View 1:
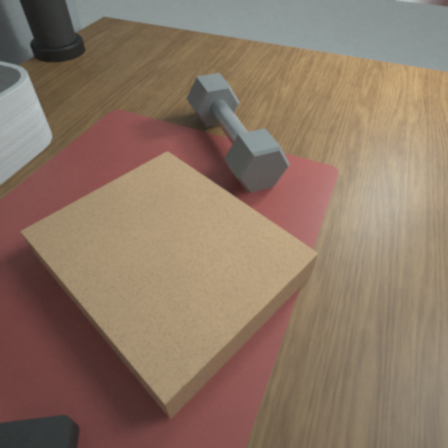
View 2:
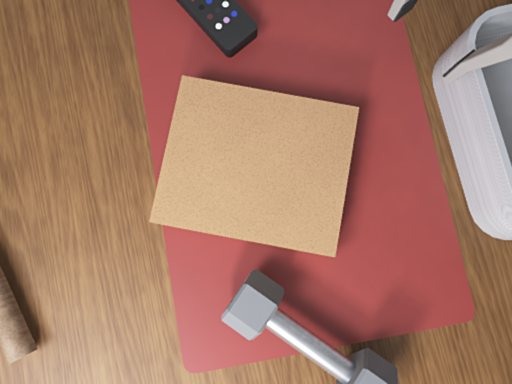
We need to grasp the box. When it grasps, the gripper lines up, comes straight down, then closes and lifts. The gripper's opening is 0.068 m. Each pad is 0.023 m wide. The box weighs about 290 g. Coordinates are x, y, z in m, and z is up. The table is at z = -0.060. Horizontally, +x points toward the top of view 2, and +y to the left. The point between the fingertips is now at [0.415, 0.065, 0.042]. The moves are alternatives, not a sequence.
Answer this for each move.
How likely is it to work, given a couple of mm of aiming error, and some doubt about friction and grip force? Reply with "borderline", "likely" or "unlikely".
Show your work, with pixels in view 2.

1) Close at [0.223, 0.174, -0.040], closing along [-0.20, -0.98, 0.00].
Open fingertips: [275, 239] and [336, 252]
Their height above the table: 0.020 m
Way in: a finger hits the box at [277, 229].
Answer: unlikely

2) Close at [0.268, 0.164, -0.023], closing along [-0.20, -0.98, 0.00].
Open fingertips: [284, 196] and [347, 209]
Their height above the table: 0.037 m
Way in: clear.
Between the pads: nothing. They close 0.003 m short of it.
Answer: unlikely
